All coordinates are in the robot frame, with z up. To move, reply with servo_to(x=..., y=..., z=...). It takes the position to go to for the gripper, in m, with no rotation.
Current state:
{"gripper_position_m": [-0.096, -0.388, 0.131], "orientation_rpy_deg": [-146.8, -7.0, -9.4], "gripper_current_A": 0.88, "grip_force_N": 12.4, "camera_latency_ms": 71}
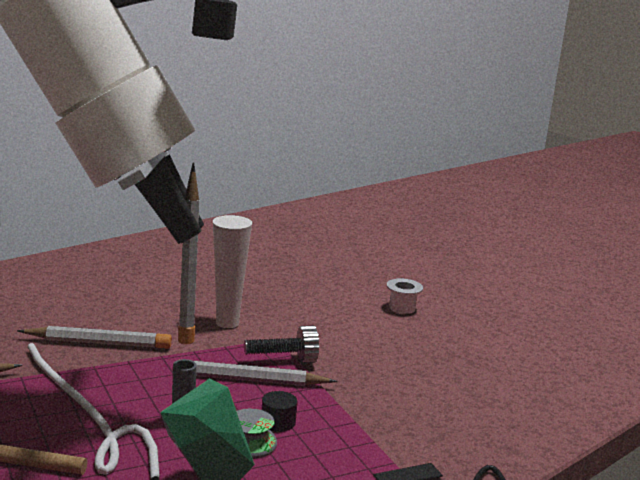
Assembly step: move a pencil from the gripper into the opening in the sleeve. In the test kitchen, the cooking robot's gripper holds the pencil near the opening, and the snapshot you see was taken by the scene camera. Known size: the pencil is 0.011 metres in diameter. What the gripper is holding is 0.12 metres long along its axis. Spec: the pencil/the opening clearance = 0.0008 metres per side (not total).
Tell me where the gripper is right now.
[-0.096, -0.388, 0.131]

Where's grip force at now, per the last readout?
12.4 N

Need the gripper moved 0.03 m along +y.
servo_to(x=-0.096, y=-0.358, z=0.131)
